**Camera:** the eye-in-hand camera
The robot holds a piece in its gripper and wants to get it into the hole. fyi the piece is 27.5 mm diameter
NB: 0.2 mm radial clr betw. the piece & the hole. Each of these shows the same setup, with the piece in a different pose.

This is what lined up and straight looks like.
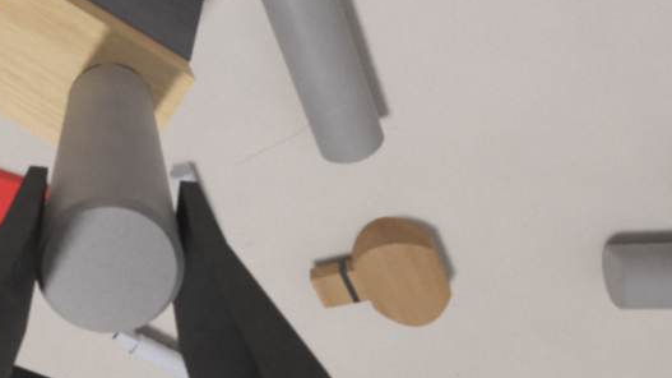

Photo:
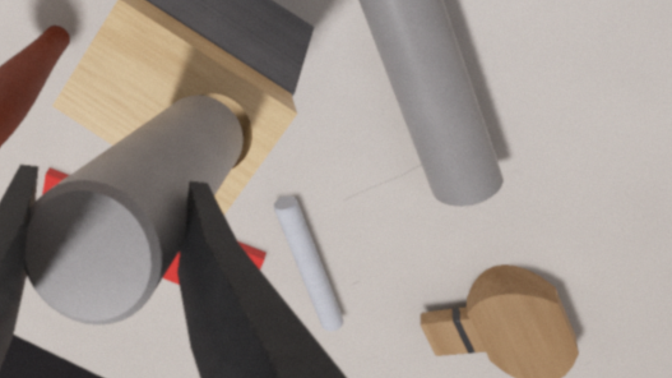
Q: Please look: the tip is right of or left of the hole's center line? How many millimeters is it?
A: Left, 2.9 mm
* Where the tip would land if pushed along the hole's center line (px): (201, 131)

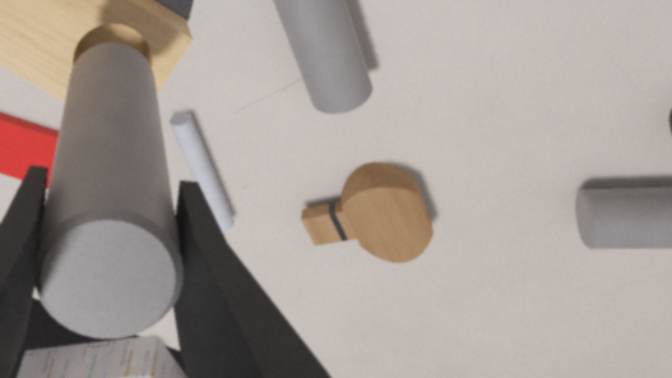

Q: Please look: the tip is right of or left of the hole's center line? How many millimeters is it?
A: 0.0 mm
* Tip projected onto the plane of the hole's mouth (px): (112, 62)

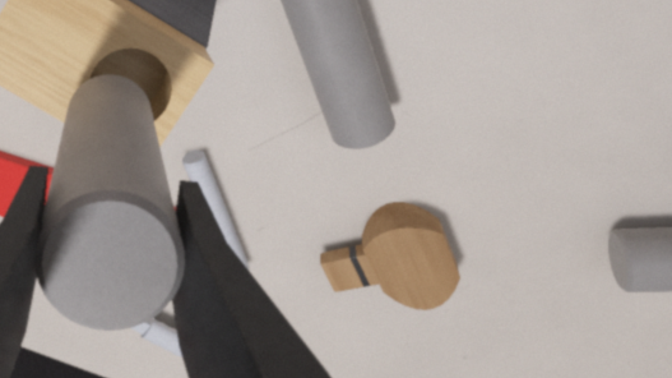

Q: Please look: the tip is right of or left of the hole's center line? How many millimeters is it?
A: Left, 7.1 mm
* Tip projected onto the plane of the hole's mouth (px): (109, 109)

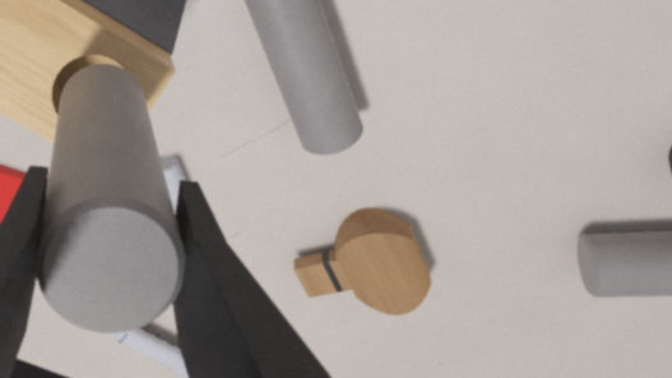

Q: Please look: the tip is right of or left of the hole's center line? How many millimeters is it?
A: Right, 3.4 mm
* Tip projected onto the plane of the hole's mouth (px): (102, 96)

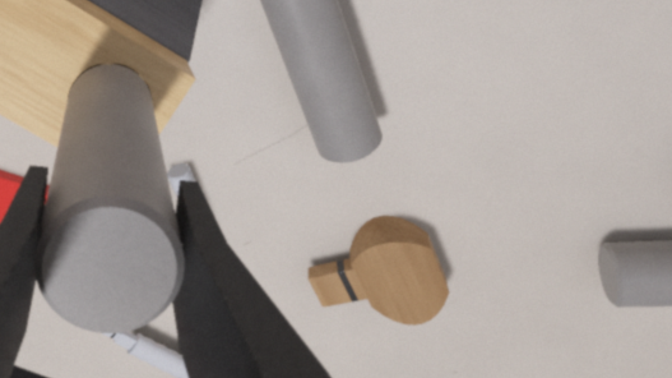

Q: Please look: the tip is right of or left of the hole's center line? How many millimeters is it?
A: 0.0 mm
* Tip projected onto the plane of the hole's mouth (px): (109, 104)

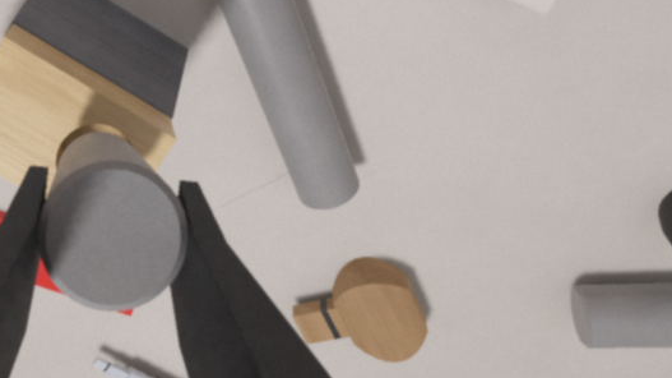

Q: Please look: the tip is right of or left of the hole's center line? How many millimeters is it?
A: Right, 1.5 mm
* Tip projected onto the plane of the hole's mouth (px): (100, 159)

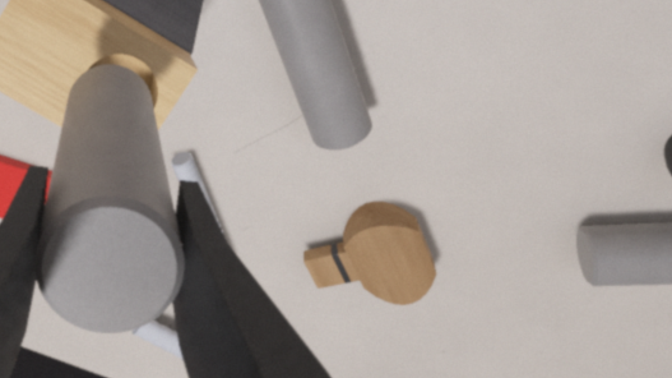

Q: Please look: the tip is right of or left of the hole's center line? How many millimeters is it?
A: Left, 3.3 mm
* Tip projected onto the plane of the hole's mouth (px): (109, 87)
